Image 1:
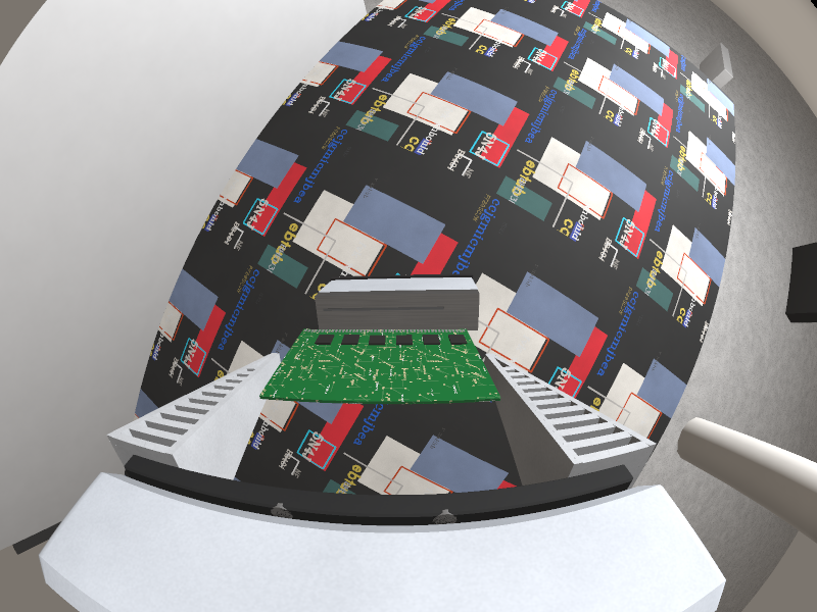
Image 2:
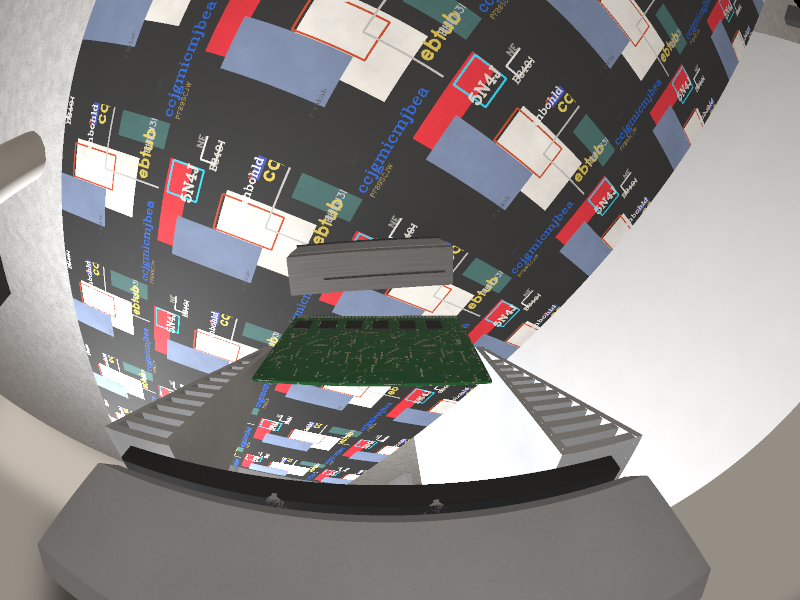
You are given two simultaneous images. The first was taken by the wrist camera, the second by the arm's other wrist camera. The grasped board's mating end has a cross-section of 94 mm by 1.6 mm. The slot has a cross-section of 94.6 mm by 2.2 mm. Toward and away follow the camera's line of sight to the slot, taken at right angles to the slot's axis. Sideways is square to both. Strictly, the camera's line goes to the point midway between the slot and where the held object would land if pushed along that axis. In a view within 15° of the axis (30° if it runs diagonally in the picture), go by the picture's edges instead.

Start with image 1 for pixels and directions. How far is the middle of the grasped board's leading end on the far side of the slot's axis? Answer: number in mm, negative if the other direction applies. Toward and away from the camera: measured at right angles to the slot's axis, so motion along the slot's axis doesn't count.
-12
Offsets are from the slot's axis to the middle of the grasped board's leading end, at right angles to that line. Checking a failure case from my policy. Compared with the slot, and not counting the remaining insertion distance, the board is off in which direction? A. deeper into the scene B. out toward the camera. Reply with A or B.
B
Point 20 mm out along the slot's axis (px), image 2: (387, 281)
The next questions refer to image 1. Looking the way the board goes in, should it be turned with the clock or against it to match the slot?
Against it
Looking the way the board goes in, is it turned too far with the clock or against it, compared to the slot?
With it
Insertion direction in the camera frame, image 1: [0.07, -0.33, 0.94]
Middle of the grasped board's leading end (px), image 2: (376, 316)
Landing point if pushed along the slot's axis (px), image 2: (371, 286)
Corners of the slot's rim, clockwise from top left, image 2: (325, 277), (443, 269), (443, 272), (326, 280)
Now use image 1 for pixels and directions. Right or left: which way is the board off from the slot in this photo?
It's off to the right.
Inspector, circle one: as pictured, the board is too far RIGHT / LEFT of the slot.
Right
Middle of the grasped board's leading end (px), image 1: (384, 330)
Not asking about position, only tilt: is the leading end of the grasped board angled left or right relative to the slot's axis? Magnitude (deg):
Left, 5°
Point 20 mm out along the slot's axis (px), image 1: (377, 317)
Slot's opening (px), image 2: (385, 274)
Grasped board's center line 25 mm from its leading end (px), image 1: (382, 350)
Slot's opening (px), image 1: (381, 308)
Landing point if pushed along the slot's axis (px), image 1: (395, 297)
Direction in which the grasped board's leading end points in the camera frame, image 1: [-0.02, -0.33, 0.94]
